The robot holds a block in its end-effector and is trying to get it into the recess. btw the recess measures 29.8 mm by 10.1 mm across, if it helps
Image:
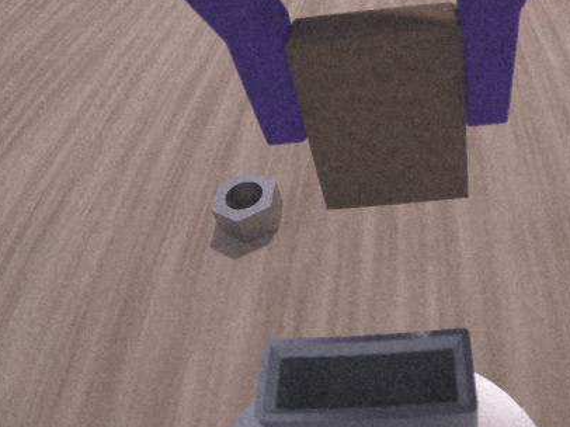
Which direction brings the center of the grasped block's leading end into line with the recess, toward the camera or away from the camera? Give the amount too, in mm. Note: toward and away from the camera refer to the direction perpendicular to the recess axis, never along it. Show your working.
Bottom at x=397, y=192, recess at x=363, y=376
Gap along the axis ≈ 1.6 mm
Pushed straight in, it lands at x=398, y=197
Its miss has a component of 167.0 px away from the camera
Scale that way ≈ 4.28 px/mm
Offset = 167.0 / 4.28 = 39.0 mm
Final answer: 39.0 mm toward

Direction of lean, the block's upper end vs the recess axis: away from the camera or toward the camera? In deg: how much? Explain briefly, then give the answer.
If it were straight, the block would be seen about 46° from end-on
It's seen about 46° from end-on
Its upper end leans 46 - 46 = 0°
Final answer: 0°

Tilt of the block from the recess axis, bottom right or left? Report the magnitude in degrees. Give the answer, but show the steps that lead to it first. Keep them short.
Bottom at x=397, y=192
30 mm back along its center line: x=379, y=69
If it were straight, that would be at x=379, y=69
The difference has a component of 0.0 px right
At about 5.73 px/mm, that's 0.0 / 5.73 = 0.0 mm
Its upper end leans asin(0.0 / 30) = 0° that way
Final answer: 0°
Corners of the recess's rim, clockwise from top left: x=278, y=352, x=453, y=343, x=458, y=397, x=272, y=405
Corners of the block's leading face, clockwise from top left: x=335, y=186, x=459, y=174, x=463, y=198, x=332, y=209
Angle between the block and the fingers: 0°
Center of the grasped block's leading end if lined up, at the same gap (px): x=361, y=372
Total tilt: 0°
